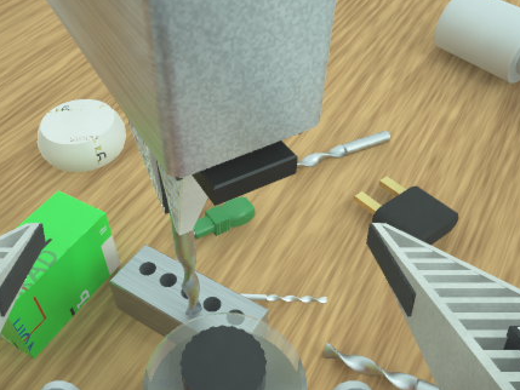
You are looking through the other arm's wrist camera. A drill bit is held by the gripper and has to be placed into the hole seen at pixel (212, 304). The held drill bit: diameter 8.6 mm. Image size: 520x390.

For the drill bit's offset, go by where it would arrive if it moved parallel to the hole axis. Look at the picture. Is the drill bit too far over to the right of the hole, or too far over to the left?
left
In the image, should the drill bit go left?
No
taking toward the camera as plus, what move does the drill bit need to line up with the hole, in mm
-2.9 mm
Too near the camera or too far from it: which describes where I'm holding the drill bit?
Too near the camera.
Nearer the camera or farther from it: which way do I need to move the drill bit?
Farther from it.
